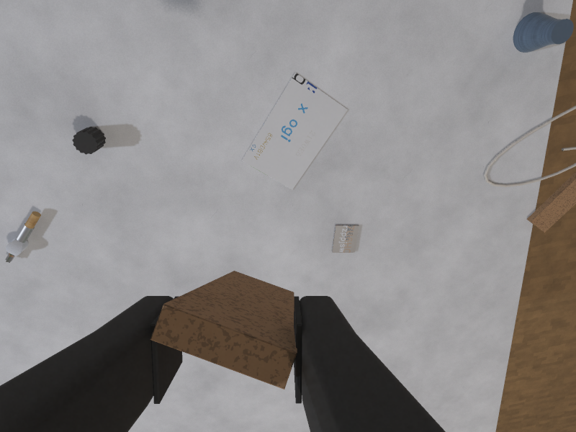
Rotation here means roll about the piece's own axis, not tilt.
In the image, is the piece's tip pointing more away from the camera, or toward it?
Away
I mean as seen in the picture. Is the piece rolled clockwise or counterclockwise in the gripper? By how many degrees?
Clockwise, 19°
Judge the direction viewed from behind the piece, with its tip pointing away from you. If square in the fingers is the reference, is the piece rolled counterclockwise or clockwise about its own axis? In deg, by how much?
Clockwise, 19°
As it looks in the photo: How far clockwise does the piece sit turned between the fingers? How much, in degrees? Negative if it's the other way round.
19
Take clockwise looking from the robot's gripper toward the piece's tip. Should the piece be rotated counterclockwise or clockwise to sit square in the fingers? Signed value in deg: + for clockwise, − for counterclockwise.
-19
